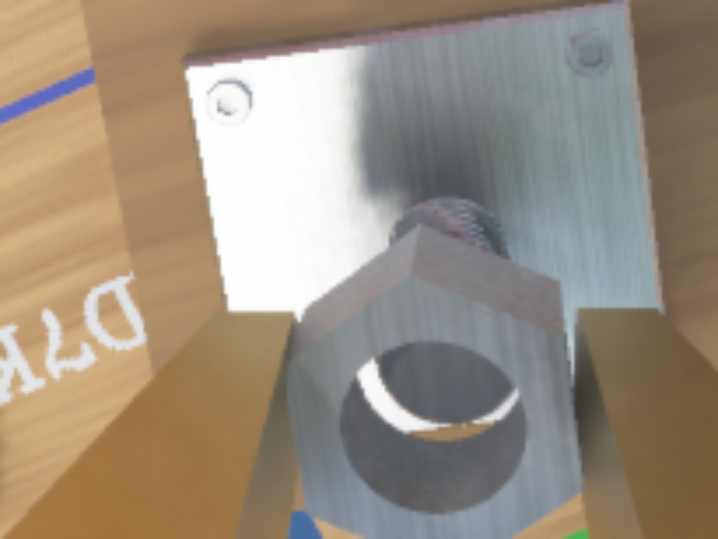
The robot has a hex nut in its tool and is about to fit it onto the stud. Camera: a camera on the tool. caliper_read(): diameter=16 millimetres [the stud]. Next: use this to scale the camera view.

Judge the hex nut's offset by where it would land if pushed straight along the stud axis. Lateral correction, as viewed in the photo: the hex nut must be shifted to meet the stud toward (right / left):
Right
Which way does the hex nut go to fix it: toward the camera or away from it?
Away from the camera, 1 mm.
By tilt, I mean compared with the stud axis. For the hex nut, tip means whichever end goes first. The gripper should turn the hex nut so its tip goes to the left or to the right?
So the tip goes to the left.
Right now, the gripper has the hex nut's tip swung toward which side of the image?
Right
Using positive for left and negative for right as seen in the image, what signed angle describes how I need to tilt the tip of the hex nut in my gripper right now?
3°
